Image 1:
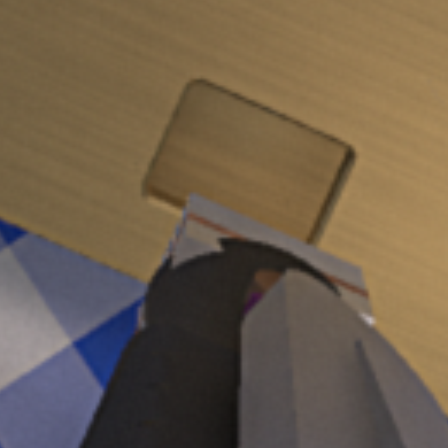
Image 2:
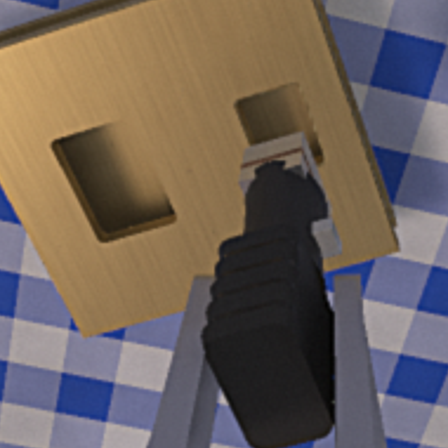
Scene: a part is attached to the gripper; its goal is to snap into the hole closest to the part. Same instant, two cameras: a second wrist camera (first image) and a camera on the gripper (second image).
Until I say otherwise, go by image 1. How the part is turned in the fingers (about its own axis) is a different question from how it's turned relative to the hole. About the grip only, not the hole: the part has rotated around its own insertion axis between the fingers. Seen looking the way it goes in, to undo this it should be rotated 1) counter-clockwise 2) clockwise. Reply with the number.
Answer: 2
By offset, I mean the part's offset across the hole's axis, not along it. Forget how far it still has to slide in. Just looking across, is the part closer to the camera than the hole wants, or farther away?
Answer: farther away
